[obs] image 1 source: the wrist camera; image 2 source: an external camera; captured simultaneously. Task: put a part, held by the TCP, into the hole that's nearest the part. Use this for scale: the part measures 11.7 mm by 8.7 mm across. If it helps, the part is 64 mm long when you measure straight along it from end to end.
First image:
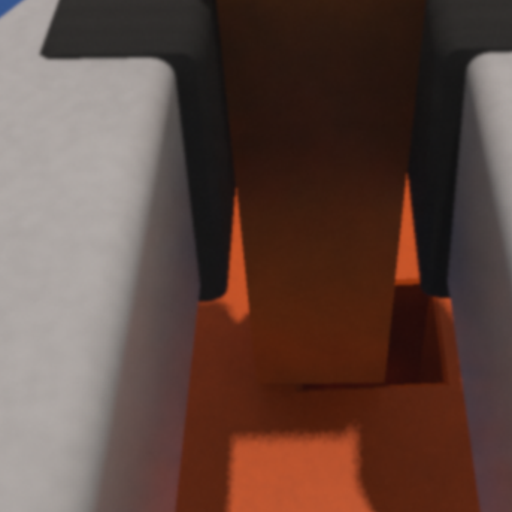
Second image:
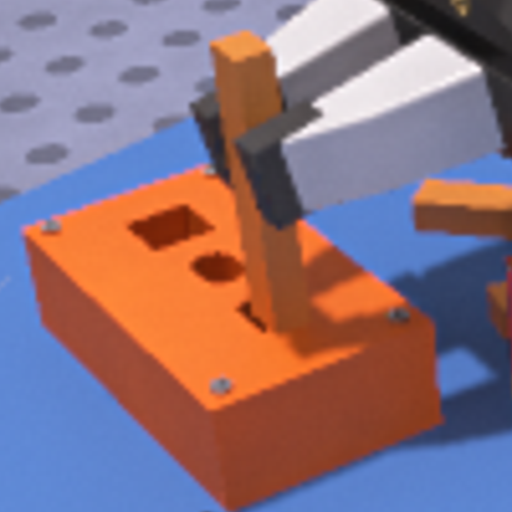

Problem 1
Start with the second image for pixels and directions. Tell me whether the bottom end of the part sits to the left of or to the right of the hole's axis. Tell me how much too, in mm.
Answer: Right, 3 mm

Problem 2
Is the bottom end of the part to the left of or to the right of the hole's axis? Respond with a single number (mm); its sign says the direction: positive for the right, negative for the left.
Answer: 3

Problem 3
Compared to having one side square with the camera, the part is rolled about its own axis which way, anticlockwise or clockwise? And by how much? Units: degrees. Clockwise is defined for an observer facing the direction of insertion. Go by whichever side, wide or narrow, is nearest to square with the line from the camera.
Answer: Unclear from this view: somewhere between 3° clockwise and 41° anticlockwise. I'd look again from closer, or from another side.

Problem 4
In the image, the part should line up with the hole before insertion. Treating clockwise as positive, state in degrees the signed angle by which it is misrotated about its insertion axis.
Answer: +2°

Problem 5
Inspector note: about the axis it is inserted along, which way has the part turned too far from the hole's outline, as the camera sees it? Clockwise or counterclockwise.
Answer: clockwise

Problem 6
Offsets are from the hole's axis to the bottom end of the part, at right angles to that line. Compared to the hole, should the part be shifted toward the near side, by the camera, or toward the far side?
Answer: Toward the far side, 4 mm.

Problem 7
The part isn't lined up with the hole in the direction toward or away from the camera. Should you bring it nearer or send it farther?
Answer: Farther

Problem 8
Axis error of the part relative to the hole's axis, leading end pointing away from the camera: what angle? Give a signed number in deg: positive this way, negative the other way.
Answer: -1

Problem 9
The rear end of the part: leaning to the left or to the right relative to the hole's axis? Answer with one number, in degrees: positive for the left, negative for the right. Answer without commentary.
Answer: 1
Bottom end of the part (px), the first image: [319, 339]
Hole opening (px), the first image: [367, 332]
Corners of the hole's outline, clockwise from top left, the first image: [296, 287], [431, 281], [444, 381], [299, 387]
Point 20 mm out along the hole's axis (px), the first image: [373, 218]
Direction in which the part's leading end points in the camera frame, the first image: [0.00, 0.67, 0.74]
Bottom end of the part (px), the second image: [281, 318]
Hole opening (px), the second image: [268, 311]
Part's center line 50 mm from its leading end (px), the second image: [250, 107]
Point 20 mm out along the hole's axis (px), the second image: [257, 231]
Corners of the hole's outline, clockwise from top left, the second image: [233, 306], [274, 291], [304, 316], [262, 332]
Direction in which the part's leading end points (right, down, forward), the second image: [0.09, 0.80, 0.59]
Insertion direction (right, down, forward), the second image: [0.08, 0.80, 0.60]
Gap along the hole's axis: 0 mm
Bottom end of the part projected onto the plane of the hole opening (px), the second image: [281, 319]
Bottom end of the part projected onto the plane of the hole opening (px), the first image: [319, 340]
